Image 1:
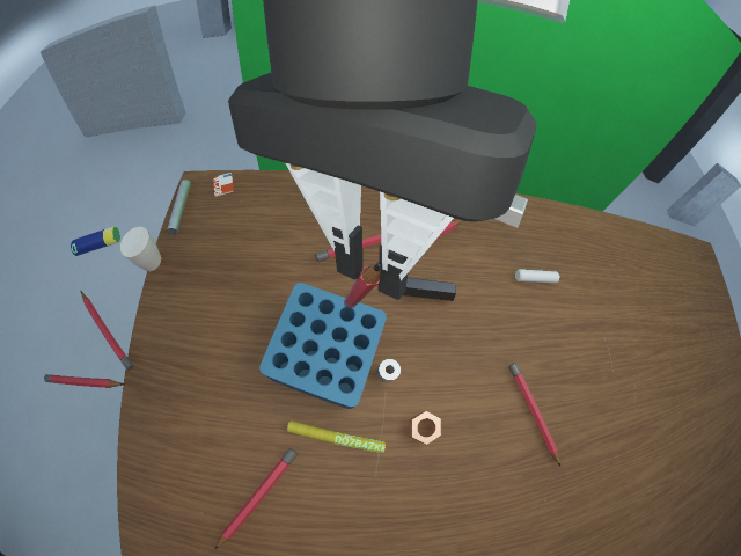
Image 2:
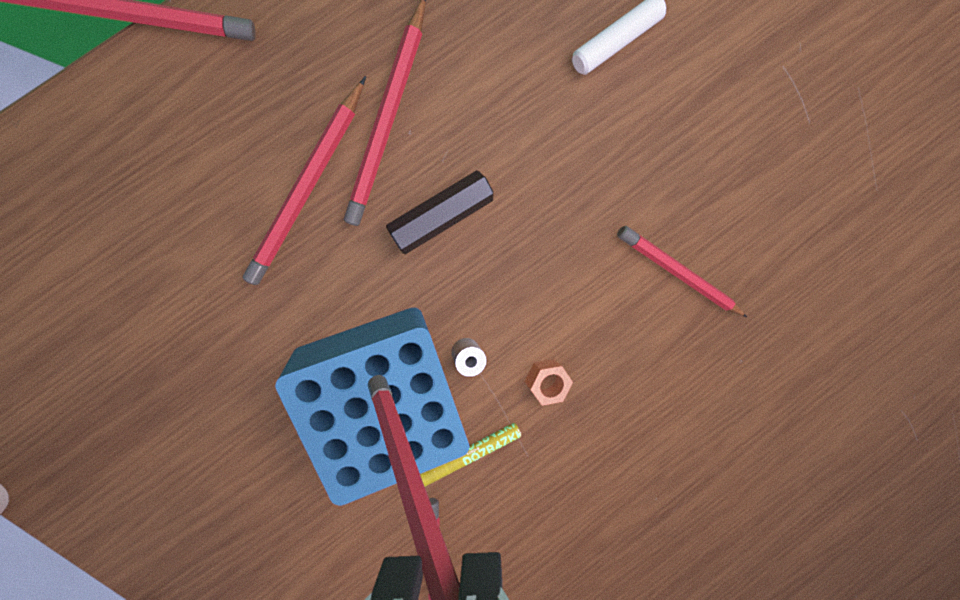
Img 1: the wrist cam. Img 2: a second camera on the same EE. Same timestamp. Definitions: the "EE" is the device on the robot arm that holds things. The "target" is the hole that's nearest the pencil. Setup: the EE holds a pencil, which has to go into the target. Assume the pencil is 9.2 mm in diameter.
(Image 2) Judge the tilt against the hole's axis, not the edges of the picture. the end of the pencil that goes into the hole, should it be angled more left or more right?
right
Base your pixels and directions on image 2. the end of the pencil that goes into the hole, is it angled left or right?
left
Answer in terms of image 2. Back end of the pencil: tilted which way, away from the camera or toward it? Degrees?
Away from the camera, 10°
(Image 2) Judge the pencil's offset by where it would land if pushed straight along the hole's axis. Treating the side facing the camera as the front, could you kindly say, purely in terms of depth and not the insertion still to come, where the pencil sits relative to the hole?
In front of it
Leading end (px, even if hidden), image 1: [349, 303]
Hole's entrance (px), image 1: [347, 313]
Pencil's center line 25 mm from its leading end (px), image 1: [352, 298]
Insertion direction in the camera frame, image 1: [-0.12, 0.43, 0.90]
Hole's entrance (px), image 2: [377, 366]
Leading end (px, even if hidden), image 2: [377, 382]
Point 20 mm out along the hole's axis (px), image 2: [377, 382]
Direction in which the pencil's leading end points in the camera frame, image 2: [-0.38, -0.39, 0.84]
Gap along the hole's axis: 22 mm
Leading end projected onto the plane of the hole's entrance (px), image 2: [377, 364]
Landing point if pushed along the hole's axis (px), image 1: [348, 312]
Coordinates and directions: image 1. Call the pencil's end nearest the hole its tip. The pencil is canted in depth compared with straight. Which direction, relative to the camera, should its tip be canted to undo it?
Toward the camera
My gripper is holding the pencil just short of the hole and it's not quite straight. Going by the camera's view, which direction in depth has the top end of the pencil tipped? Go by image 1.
Toward the camera
